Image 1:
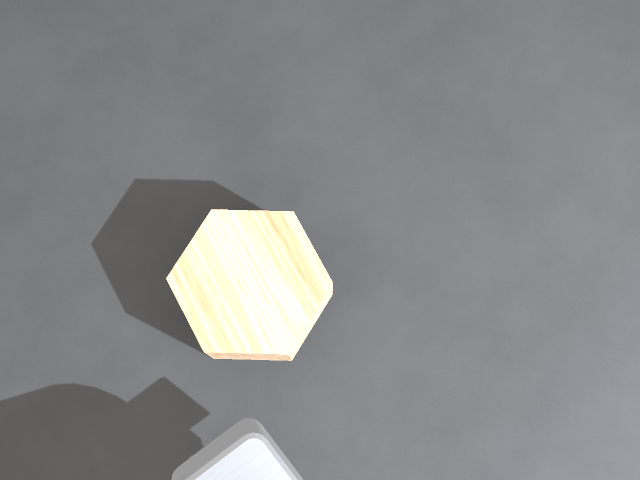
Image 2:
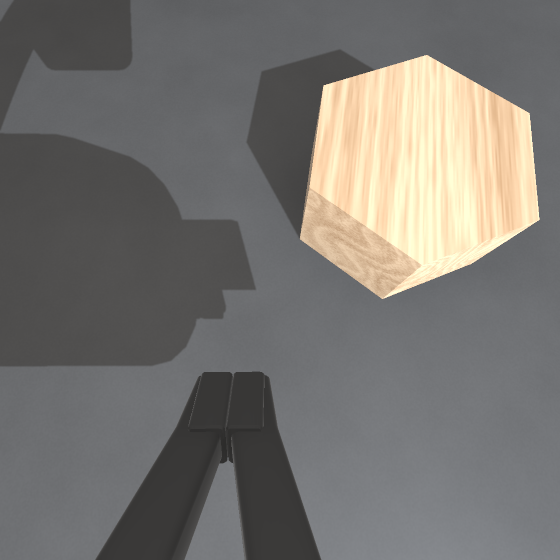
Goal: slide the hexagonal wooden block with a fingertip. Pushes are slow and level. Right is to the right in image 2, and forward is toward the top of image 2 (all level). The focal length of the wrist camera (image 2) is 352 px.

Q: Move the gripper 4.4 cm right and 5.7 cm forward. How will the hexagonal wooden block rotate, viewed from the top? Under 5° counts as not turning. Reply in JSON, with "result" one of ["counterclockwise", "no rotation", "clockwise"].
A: {"result": "no rotation"}

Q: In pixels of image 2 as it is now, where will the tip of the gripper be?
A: (375, 205)
